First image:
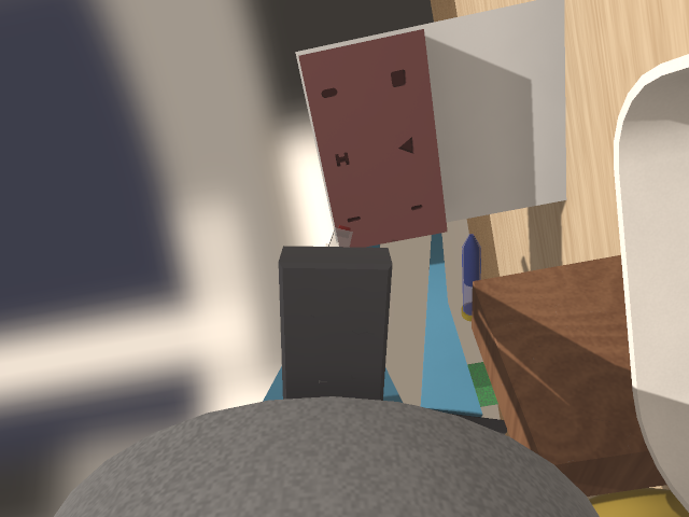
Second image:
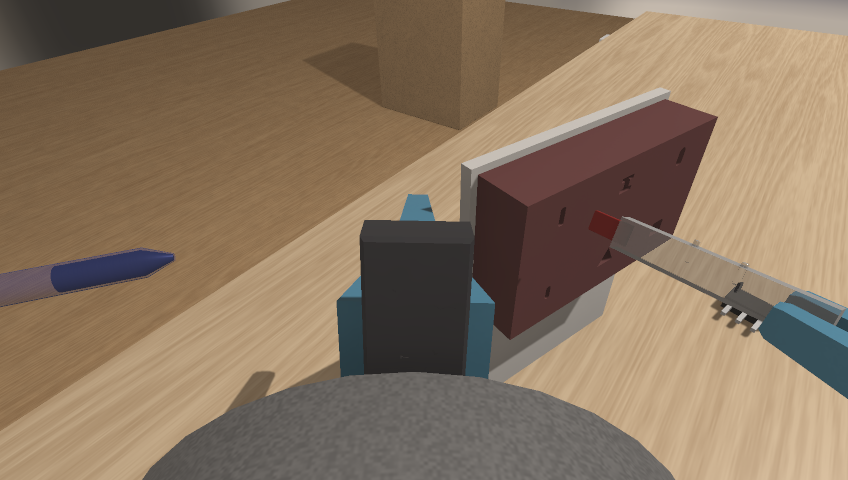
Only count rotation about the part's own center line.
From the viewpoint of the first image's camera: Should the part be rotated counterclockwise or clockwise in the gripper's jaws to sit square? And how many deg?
counterclockwise, 12°
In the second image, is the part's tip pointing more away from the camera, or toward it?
away
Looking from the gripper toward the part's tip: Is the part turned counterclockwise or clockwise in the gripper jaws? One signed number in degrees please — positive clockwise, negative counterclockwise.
12
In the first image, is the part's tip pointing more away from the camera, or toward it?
away
